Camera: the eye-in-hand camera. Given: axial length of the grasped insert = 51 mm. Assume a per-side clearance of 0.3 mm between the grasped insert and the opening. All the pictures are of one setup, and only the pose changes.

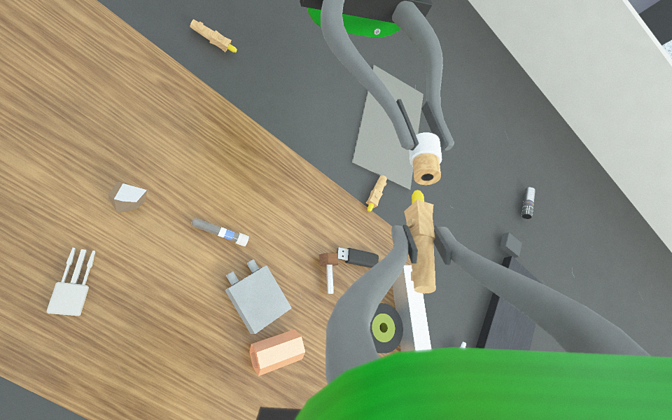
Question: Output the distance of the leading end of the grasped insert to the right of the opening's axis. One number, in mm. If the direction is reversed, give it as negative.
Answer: -5.6

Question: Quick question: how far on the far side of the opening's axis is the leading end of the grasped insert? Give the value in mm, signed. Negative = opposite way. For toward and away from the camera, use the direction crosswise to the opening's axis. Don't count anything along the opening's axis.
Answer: -3.5

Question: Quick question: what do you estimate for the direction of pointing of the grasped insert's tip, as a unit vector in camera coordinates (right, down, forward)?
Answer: [0.06, -0.84, 0.54]

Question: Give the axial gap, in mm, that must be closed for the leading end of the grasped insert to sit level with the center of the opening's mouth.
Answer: 10.9 mm

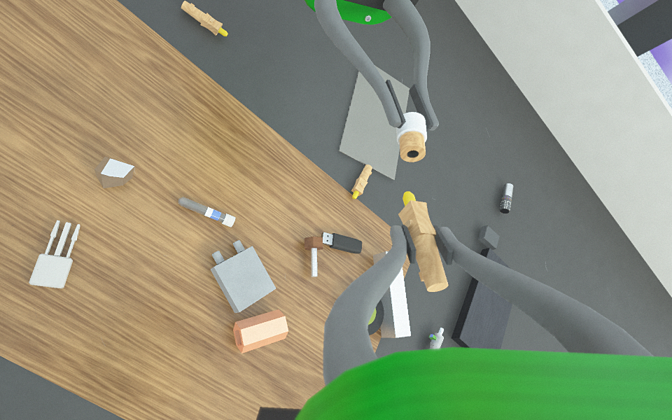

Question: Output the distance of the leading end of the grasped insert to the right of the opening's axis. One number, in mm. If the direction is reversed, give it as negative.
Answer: -4.2

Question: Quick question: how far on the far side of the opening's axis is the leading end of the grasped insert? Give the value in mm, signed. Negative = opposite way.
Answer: -3.5

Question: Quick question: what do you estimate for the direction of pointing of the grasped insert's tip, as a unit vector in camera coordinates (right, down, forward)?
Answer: [-0.14, -0.81, 0.57]

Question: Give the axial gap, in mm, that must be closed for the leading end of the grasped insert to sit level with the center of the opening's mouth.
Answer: 27.7 mm

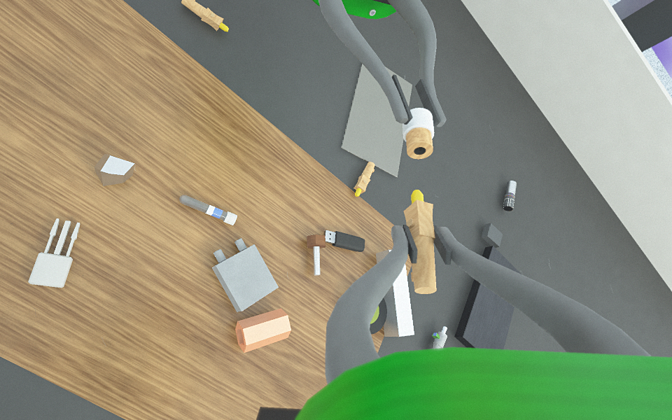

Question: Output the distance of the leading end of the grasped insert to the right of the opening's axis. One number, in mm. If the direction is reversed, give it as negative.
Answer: -3.2

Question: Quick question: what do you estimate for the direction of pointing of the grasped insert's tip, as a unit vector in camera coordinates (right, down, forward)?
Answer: [0.04, -0.86, 0.52]

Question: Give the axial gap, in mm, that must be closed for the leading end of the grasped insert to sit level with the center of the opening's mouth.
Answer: 26.0 mm

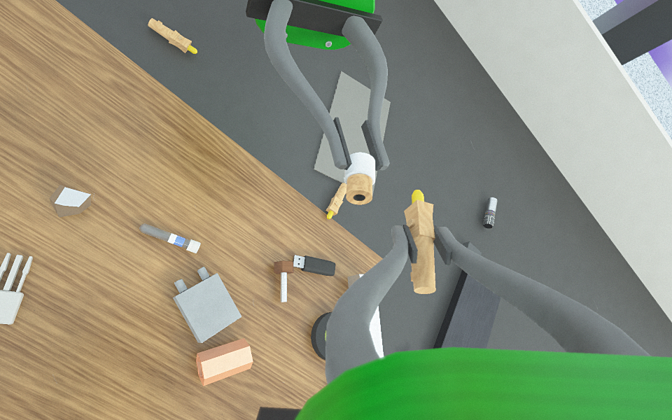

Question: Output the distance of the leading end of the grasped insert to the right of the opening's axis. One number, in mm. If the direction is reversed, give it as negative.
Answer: 29.1

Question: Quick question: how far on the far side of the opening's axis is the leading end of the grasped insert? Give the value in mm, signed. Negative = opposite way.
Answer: -4.9

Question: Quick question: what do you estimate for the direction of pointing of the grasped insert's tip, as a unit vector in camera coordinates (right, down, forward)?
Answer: [0.05, -0.85, 0.52]

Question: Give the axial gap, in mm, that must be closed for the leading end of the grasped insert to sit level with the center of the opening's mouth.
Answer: 0.7 mm

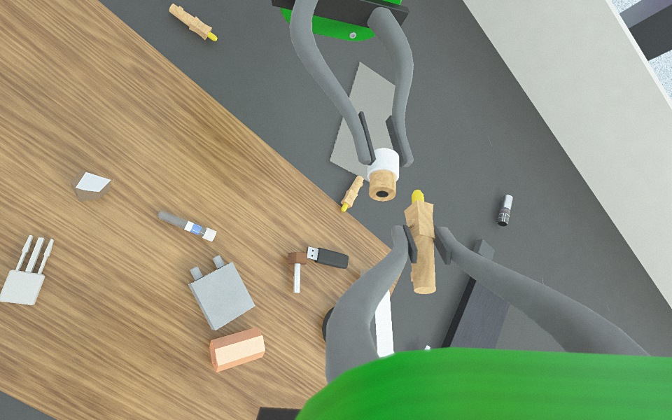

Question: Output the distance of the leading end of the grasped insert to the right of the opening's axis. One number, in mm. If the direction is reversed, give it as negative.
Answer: 17.3

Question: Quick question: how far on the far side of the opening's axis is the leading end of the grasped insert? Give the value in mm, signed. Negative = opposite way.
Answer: -3.8

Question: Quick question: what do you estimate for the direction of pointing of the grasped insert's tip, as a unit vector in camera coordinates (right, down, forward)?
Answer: [0.05, -0.85, 0.52]

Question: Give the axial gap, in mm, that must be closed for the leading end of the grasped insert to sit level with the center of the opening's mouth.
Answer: 0.9 mm

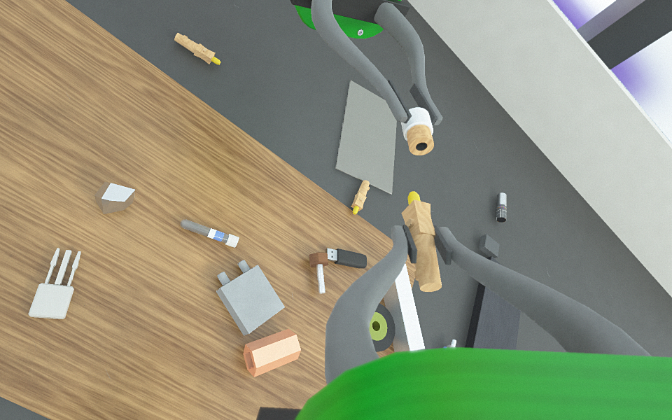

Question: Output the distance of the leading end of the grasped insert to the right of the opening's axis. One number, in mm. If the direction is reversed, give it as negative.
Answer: -9.4

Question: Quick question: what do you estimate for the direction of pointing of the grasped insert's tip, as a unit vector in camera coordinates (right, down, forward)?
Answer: [-0.03, -0.80, 0.60]

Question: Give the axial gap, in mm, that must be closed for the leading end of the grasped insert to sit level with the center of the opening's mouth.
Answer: 32.6 mm
